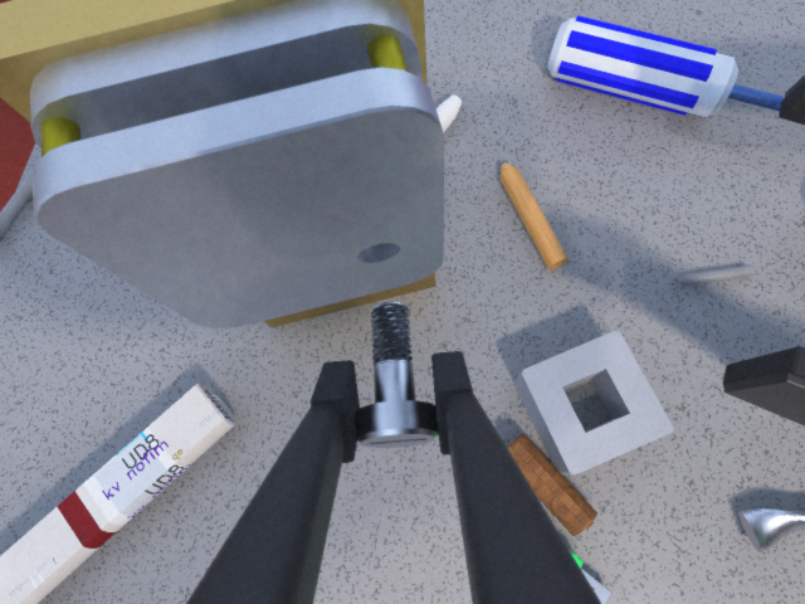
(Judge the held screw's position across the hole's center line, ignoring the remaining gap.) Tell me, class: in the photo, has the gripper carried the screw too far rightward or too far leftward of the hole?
It has carried it too far leftward.
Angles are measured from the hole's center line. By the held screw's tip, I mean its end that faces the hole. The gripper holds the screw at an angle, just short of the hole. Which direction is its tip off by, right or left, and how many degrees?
Right, 9.4 degrees
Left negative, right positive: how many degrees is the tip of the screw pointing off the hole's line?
9.4°
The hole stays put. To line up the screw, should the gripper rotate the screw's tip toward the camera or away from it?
Rotate the tip 6.0° toward the camera.
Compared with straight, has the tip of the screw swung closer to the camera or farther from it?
farther
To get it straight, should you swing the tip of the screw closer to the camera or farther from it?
closer
